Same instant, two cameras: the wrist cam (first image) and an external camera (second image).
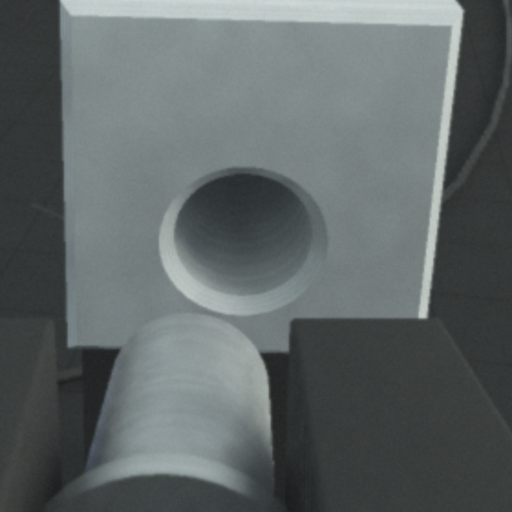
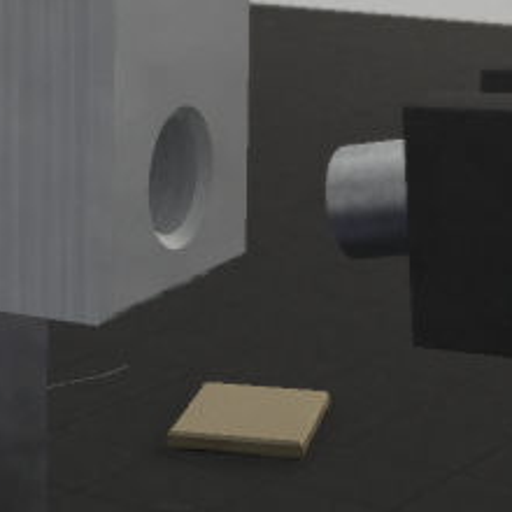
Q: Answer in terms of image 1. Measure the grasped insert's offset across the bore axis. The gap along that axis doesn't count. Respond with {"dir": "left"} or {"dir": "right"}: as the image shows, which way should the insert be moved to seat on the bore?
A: {"dir": "right"}
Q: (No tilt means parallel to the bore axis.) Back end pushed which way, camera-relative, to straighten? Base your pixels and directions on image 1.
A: Away from the camera.
